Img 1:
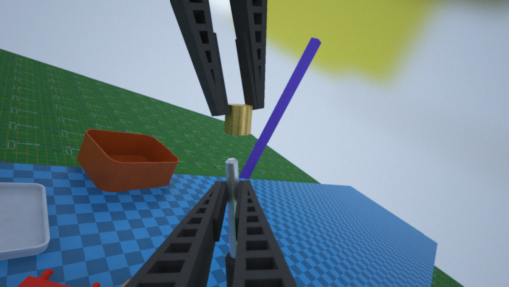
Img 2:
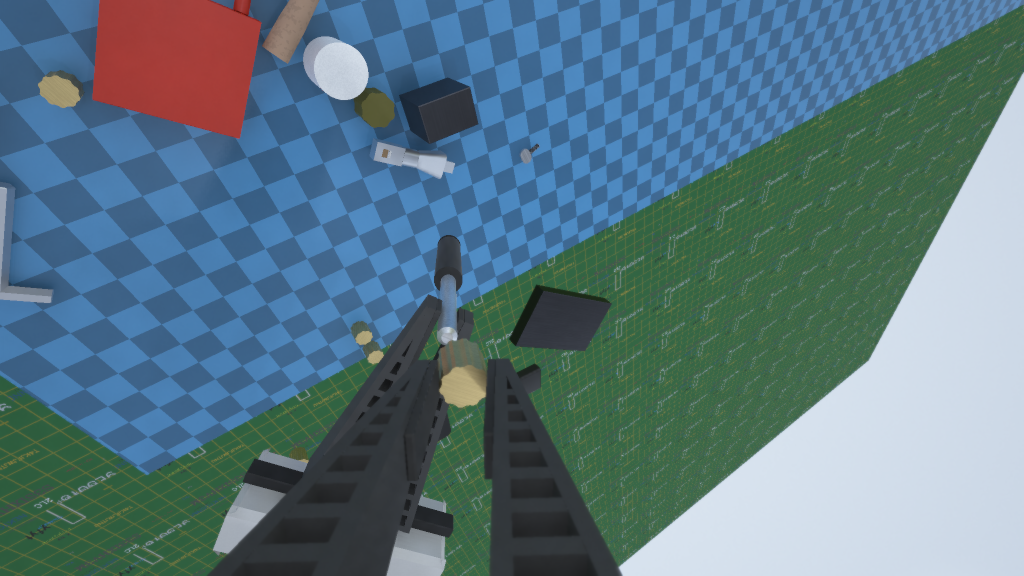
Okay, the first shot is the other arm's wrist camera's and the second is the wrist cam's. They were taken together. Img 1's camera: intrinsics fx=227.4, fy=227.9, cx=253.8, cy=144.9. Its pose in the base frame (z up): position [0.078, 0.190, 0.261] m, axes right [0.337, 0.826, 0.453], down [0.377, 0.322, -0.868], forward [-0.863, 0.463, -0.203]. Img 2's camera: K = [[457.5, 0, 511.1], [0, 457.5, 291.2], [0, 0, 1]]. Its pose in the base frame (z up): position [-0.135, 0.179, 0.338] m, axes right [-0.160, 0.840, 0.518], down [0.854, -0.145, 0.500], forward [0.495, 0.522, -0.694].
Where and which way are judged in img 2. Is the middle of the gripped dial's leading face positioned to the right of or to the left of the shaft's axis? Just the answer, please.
right
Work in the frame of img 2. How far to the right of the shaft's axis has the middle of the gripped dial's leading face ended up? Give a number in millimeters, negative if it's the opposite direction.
4.3
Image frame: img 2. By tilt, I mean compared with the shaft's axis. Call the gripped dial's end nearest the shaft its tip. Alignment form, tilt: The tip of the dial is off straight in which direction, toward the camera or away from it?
The tip is off straight by 4° toward the camera.
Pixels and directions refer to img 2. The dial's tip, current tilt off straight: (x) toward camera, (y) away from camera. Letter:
x
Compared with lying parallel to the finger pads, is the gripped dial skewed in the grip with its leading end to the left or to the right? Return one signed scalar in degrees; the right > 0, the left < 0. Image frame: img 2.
-10
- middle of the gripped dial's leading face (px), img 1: [237, 132]
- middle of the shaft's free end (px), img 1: [231, 159]
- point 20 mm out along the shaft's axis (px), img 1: [229, 124]
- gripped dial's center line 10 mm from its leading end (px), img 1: [238, 114]
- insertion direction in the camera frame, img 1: [0.02, 0.98, 0.21]
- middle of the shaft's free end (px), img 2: [447, 338]
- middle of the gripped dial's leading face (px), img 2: [459, 358]
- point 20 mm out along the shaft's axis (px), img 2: [446, 365]
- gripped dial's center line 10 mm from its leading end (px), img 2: [463, 375]
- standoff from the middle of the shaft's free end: 15.2 mm
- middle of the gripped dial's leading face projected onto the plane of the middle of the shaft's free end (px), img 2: [459, 338]
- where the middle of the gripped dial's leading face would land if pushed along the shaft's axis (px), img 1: [238, 158]
